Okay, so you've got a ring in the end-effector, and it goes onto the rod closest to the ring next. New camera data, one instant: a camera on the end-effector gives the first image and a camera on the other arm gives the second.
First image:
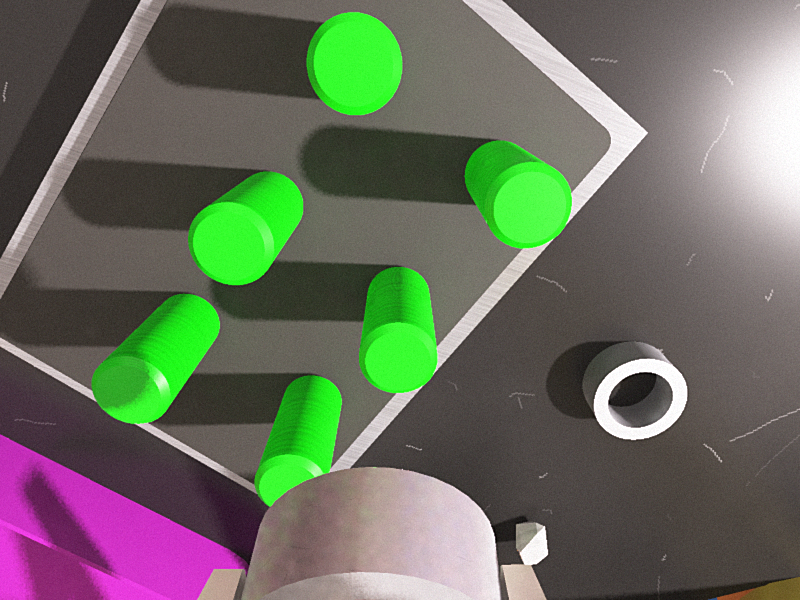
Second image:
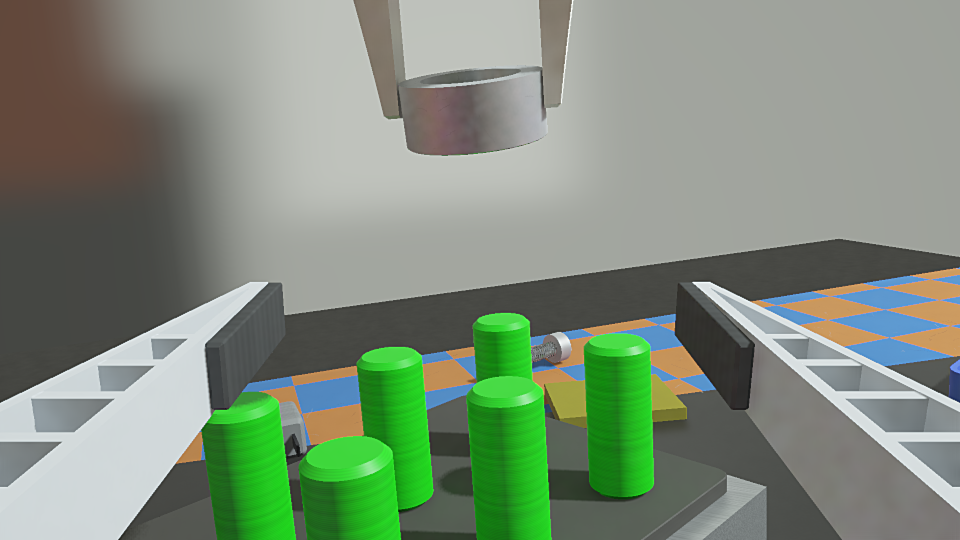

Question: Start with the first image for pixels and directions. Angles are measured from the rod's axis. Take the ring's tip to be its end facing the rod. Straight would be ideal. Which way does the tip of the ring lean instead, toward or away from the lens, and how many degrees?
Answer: Toward the lens, 10°

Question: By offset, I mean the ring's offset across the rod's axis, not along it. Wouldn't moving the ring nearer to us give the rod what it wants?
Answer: No

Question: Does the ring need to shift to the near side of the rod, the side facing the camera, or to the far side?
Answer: far

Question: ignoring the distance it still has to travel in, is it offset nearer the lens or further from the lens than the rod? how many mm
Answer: nearer the lens, 2.3 mm

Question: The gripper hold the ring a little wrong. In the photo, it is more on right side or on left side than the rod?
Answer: Left side

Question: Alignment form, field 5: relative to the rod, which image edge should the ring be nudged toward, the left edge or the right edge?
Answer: Right edge

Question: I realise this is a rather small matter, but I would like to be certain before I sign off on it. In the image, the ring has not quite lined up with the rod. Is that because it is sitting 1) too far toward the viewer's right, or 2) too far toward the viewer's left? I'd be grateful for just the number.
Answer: 2
